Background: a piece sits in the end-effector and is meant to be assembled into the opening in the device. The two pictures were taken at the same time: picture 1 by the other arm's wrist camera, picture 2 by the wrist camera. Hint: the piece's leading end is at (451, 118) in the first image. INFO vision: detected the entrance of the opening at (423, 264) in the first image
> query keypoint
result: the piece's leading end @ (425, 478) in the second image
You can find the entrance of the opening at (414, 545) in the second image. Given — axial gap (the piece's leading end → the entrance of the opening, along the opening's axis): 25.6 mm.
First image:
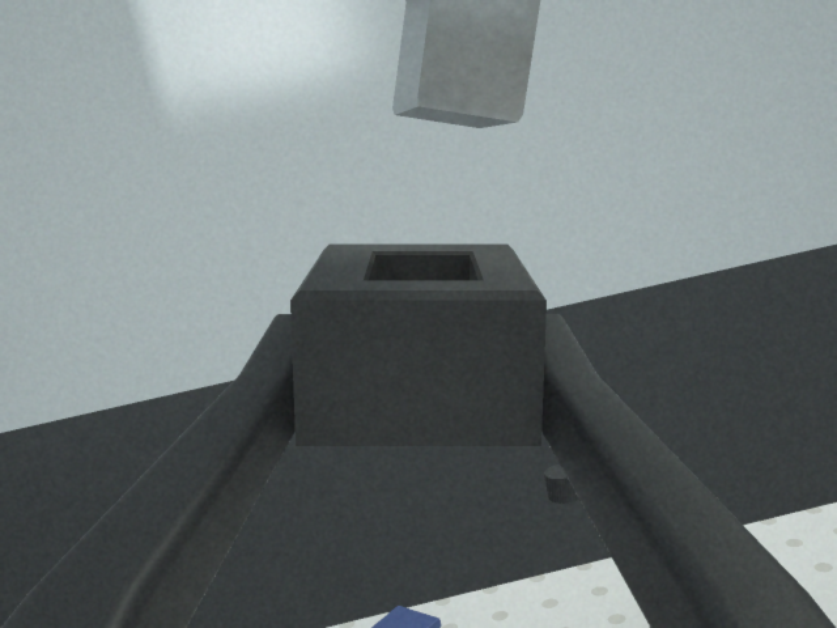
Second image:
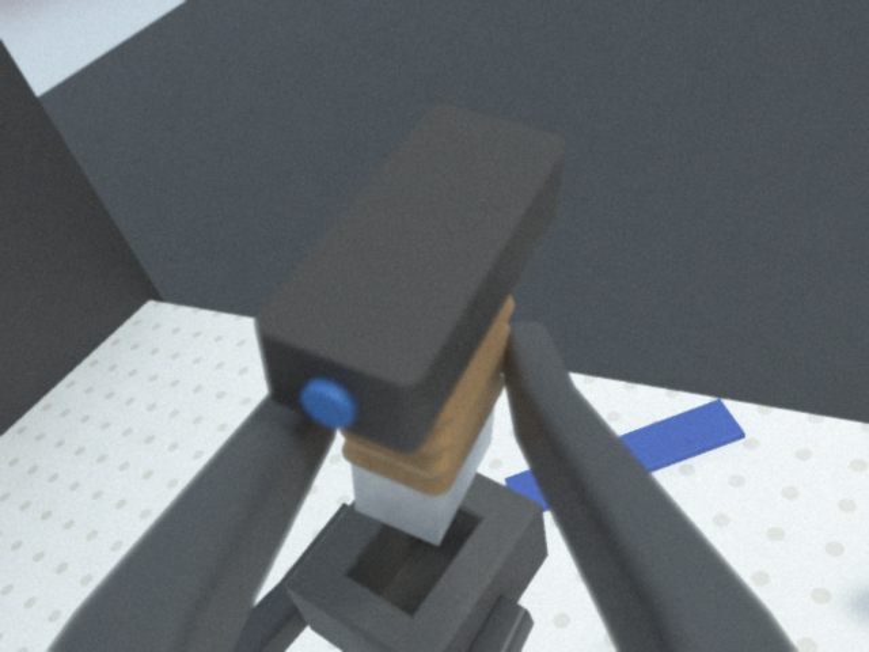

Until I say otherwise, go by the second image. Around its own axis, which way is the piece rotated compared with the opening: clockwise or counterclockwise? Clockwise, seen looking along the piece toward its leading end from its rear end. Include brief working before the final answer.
Across its leading end, its midline runs from (388, 463) to (463, 494)
Matched to the opening, that would run from (392, 458) to (460, 499)
So it's rolled about 10° counterclockwise
So: counterclockwise
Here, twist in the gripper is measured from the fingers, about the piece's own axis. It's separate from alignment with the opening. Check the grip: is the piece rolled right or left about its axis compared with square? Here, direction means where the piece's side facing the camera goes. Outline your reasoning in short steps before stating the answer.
Across its leading end, its midline runs from (388, 463) to (463, 494)
Square in the fingers, that would run from (384, 478) to (467, 478)
So it's rolled about 25° left
So: left
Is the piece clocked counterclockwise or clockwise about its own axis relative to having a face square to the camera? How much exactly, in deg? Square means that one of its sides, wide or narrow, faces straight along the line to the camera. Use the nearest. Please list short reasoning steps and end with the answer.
Across its leading end, its midline runs from (388, 463) to (463, 494)
Square to the camera, that would run from (384, 478) to (467, 478)
So it's rolled about 25° clockwise
So: clockwise, 25°
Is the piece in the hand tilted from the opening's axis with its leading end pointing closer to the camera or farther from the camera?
farther
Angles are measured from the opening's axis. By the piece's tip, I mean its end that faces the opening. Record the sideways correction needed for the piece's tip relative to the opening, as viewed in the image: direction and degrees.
Right, 9°
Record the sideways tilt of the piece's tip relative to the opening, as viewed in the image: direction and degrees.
Left, 9°
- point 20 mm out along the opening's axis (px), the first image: (423, 152)
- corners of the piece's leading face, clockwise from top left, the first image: (394, 115), (418, 106), (518, 122), (479, 128)
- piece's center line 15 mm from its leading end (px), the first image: (464, 31)
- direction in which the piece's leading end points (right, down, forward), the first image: [-0.14, 0.98, 0.15]
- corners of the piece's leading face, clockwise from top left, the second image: (415, 419), (488, 447), (437, 545), (359, 511)
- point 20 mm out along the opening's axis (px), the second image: (397, 499)
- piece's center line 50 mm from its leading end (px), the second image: (426, 309)
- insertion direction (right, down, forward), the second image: [0.15, 0.67, 0.72]
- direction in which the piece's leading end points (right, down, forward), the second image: [-0.01, 0.68, 0.74]
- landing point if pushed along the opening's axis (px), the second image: (444, 540)
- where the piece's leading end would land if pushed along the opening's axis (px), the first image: (450, 260)
